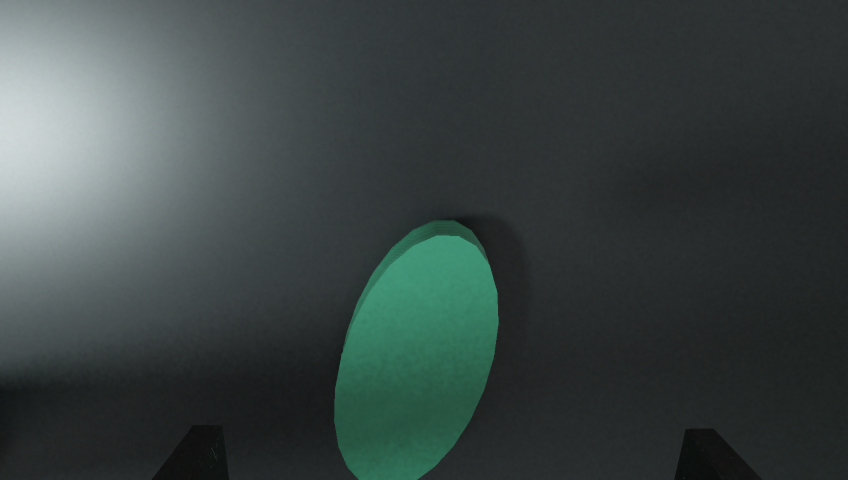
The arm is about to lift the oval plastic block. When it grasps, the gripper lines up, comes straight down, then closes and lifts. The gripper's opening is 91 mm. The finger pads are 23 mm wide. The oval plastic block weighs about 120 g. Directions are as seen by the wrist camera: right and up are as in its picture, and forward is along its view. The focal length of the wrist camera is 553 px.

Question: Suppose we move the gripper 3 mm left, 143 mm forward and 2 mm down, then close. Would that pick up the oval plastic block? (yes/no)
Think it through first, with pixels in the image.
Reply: Open fingertips: (331, 345) and (529, 347)
Their height above the table: 7 mm
Way in: clear.
The fingers overlap it by 13 mm from their tips.
Width at the pads: 68 mm
Once gripped, the pads press on it about 5° from head-on.
Weight: about 120 g
Center of mass: (413, 361), 6 mm horizontally from the middle of where it's gripped
The pads can hold that.
Answer: yes
